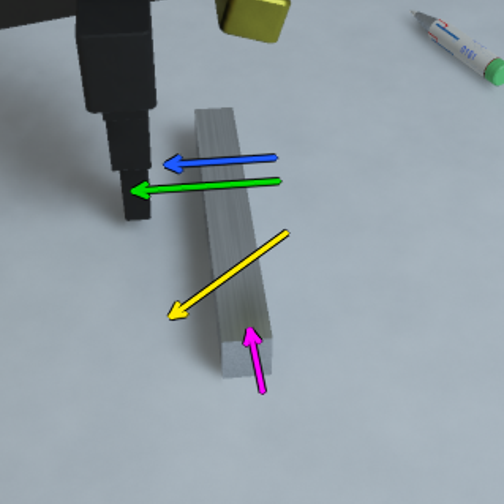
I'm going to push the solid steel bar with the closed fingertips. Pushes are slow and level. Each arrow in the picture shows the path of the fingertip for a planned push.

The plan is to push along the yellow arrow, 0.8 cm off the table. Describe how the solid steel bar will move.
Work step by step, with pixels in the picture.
The push goes from (286, 233) to (171, 316).
In the picture, it goes mostly left.
The center of mass is at (228, 226). Projected to the push's height, it's at (228, 234).
The push's line passes below the center of mass.
Pushing left, below the center of mass, turns it clockwise.
Answer: It slides, and turns clockwise by about 25° (seen from above).
